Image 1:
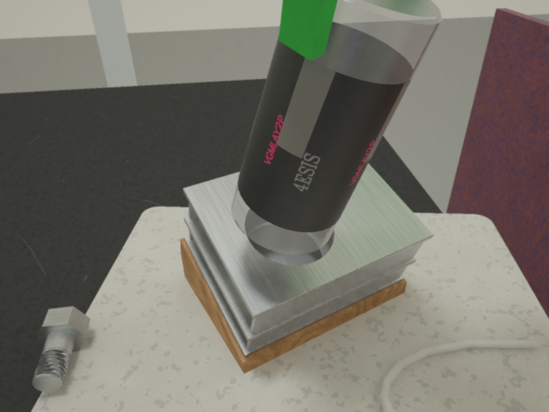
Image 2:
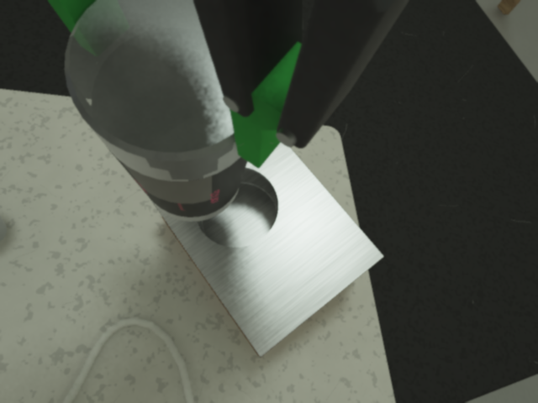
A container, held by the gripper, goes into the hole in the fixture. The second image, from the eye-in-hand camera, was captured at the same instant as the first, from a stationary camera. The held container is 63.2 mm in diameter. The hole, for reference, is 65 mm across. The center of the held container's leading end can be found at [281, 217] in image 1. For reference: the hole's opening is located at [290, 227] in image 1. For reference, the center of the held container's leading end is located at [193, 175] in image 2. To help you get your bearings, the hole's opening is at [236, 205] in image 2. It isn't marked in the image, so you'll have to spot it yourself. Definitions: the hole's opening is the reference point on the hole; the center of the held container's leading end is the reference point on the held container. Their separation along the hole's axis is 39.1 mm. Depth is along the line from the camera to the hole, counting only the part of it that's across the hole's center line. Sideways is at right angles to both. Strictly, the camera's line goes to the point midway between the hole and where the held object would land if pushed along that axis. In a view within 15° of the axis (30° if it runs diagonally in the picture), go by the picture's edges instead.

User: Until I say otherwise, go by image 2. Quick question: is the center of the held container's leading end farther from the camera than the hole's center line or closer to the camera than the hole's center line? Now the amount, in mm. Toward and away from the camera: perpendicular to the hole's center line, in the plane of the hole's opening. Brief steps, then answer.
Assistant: Image 2: leading end at [193, 175], hole at [236, 205]
Image 1: leading end at [281, 217], hole at [290, 227]
Let g be the gap along the axis, d the offset away from image 2's camera, and s the offset to the right in image 2
s ≈ -19.9 mm
In image 2 it looks 27.4 mm out along the axis: 0.31 g + 0.94 d + 0.11 s = 27.4
In image 1 it looks 4.3 mm out along the axis: 0.63 g - 0.37 d + 0.68 s = 4.3
Solving: g = 39.2 mm, d = 18.6 mm
Answer: farther, 18.6 mm
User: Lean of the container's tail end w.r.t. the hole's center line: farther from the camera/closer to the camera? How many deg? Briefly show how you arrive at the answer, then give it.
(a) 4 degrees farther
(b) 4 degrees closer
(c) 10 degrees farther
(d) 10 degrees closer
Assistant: If it were straight, the container would be seen about 25° from end-on
It's seen about 15° from end-on
Its tail end leans 25 - 15 = 10° closer to the camera, so its leading end points farther from the camera
Answer: d
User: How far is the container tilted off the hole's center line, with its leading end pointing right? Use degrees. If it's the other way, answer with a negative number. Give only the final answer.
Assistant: -5
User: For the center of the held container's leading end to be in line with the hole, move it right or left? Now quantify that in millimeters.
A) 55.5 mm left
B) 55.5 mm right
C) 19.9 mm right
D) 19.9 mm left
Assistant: C
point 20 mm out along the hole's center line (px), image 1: [294, 209]
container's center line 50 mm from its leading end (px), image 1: [307, 151]
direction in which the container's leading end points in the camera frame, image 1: [-0.27, 0.72, 0.64]
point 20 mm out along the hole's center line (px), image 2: [234, 197]
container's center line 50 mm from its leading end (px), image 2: [189, 150]
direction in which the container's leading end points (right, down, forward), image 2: [-0.15, 0.19, 0.97]
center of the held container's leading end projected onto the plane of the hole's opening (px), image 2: [203, 194]
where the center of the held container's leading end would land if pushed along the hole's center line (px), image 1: [272, 253]
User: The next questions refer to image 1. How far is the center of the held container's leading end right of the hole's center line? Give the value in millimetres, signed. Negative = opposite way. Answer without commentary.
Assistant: -7.1
